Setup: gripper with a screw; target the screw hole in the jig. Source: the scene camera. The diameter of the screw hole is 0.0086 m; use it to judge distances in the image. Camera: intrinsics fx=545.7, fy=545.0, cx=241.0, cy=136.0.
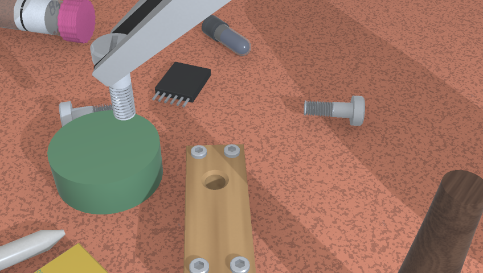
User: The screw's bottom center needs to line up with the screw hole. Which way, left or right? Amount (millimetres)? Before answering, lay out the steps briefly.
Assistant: Bottom at (124, 113), screw hole at (215, 179)
Gap along the axis ≈ 35.4 mm
Pushed straight in, it lands at (135, 181)
Its miss has a component of 79.2 px left
Scale that way ≈ 2.48 px/mm
Offset = 79.2 / 2.48 = 31.9 mm
Final answer: Right, 31.9 mm

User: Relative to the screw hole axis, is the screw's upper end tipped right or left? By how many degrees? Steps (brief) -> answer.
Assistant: Bottom at (124, 113)
20 mm back along its center line: (117, 68)
If it were straight, that would be at (117, 67)
The difference has a component of 0.0 px right
At about 3.02 px/mm, that's 0.0 / 3.02 = 0.0 mm
Its upper end leans asin(0.0 / 20) = 0° that way
Final answer: 0°
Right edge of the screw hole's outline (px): (225, 178)
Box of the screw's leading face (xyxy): [114, 107, 135, 120]
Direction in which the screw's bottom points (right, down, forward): [-0.02, 0.75, 0.66]
